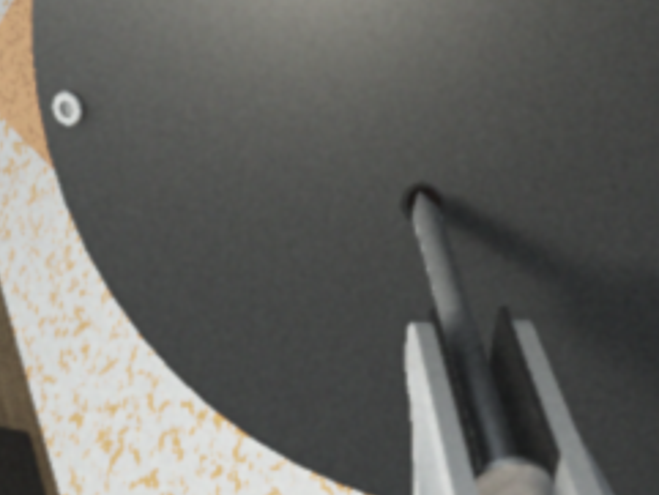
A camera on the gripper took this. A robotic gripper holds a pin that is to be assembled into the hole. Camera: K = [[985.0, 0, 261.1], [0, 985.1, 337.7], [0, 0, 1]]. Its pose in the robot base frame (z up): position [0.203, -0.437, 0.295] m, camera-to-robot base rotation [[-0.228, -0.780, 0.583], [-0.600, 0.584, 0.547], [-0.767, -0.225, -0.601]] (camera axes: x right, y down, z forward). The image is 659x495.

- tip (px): [420, 193]
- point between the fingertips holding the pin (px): [462, 337]
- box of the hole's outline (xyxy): [406, 187, 439, 221]
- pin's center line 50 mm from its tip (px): [477, 388]
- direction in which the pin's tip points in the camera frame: [-0.03, -0.62, 0.78]
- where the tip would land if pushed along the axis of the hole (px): [420, 193]
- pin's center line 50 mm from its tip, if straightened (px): [321, 295]
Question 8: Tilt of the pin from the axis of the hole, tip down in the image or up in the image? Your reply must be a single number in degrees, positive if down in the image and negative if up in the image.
-14.0
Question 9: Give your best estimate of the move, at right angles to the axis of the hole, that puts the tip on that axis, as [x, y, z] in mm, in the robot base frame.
[-1.2, 1.2, -1.2]
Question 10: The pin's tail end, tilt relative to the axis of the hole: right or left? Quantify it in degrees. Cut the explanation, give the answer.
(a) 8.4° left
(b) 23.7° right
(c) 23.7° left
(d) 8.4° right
b
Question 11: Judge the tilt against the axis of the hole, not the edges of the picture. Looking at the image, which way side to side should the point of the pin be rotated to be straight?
Right
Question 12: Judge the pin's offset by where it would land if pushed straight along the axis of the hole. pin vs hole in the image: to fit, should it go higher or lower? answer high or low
low
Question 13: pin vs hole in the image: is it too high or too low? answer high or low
high
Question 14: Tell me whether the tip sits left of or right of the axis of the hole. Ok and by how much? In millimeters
left, 0.6 mm
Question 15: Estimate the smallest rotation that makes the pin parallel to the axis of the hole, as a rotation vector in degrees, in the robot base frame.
[-3, 28, -3]
